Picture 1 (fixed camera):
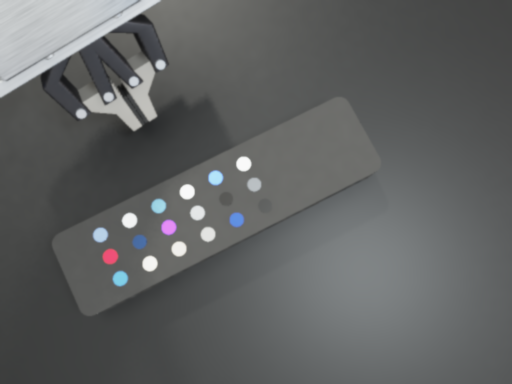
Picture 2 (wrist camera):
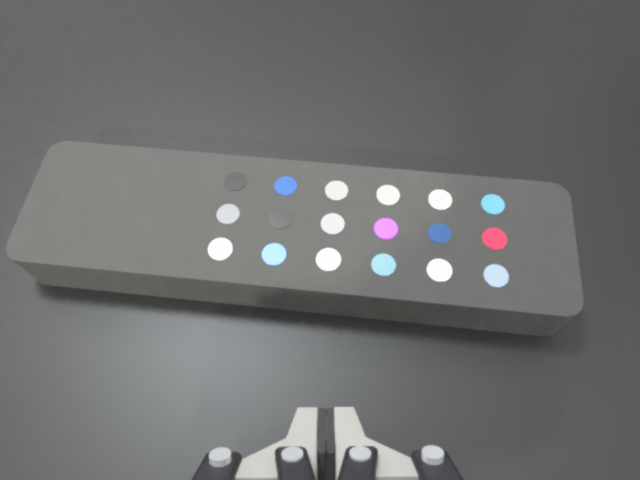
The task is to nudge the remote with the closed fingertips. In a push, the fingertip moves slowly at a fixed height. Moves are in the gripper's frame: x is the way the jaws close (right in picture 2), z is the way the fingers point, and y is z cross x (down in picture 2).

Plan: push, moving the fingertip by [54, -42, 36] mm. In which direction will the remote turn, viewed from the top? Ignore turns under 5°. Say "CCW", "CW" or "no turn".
CCW

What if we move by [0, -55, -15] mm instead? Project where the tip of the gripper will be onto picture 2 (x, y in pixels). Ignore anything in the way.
[323, 241]

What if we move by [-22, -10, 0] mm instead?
[236, 400]
